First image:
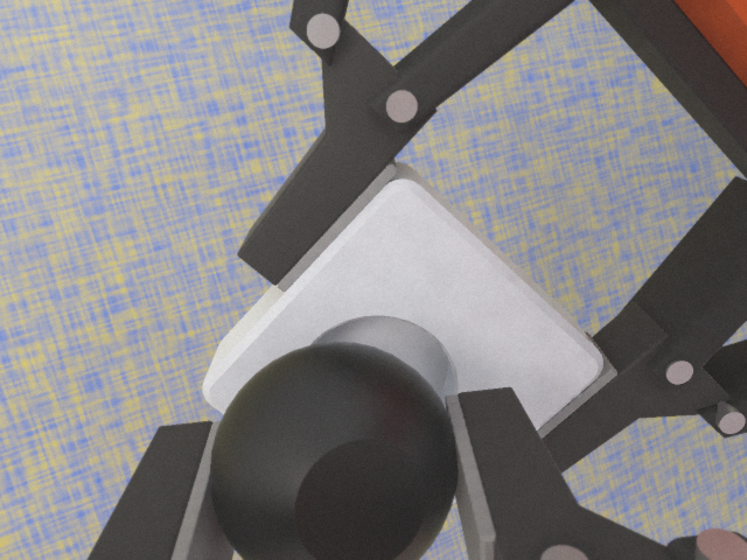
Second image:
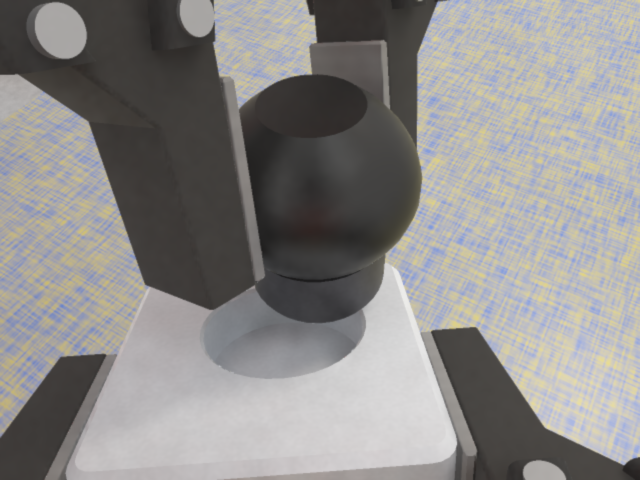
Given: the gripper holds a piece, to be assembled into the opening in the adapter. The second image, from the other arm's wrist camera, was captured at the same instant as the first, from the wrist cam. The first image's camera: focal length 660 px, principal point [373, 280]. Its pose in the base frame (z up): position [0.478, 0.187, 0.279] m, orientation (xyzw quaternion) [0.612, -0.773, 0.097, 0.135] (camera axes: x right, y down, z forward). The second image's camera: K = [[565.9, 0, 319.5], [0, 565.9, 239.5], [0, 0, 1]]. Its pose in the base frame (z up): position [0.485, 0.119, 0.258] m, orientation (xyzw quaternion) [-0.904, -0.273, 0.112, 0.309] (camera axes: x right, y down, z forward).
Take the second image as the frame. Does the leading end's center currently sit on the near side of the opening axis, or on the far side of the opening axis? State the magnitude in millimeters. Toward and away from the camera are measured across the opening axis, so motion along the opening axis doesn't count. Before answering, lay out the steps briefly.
The second image: leading end at [318, 272], opening at [283, 324]
The first image: leading end at [308, 419], opening at [375, 391]
Let g be the gap along the axis, d the offset away from the second image's camera, and s the offset to the right in the second image
s ≈ 7.0 mm
In the second image it looks 8.9 mm out along the axis: 0.83 g + 0.56 d - 0.02 s = 8.9
In the first image it looks -11.6 mm across the axis (right is positive): -0.7 d - 0.71 s = -11.6
Solving: g = 4.5 mm, d = 9.5 mm
Answer: Far side, 9.5 mm

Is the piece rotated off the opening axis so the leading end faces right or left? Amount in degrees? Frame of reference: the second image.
0°

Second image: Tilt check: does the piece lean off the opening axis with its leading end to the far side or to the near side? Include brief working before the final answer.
If it were straight, the piece would be seen about 61° from end-on
It's seen about 40° from end-on
Its rear end leans 61 - 40 = 21° to the near side, so its leading end points to the far side
Answer: Far side
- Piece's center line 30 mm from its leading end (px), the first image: [349, 485]
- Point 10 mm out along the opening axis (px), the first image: [378, 423]
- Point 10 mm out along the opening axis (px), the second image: [278, 274]
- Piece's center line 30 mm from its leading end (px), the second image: [312, 141]
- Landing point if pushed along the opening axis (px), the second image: [319, 293]
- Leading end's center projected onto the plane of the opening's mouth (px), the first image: [309, 405]

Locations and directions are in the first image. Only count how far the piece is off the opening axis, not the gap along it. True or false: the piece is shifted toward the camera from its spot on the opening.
False

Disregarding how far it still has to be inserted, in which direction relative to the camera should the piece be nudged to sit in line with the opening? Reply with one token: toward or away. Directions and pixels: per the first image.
toward
